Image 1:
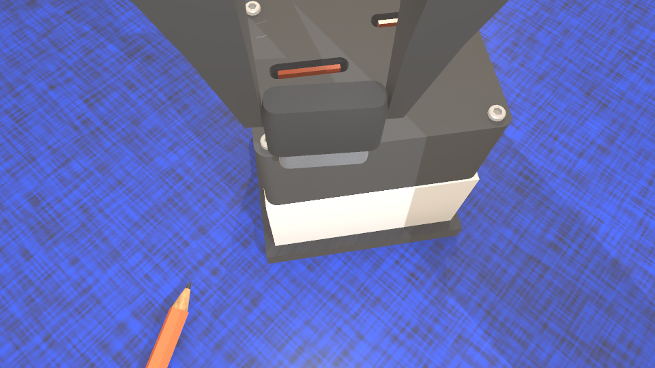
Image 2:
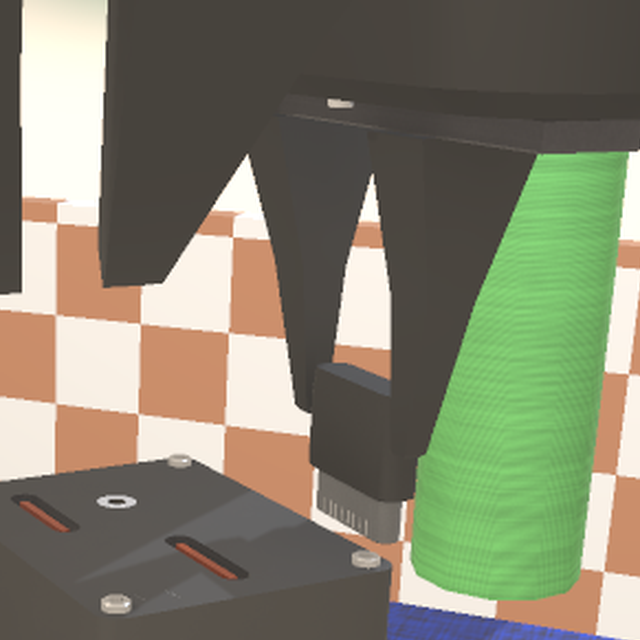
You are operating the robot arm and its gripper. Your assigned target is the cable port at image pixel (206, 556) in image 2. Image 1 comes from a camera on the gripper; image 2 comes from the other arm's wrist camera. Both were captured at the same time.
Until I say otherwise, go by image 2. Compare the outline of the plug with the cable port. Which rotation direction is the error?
Clockwise
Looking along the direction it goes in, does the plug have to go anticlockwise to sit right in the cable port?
Yes
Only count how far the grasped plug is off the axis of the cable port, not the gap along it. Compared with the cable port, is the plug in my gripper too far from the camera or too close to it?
It's too far from the camera.
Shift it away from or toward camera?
Toward
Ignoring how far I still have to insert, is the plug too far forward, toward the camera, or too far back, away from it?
It's too far back.
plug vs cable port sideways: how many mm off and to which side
33 mm, right
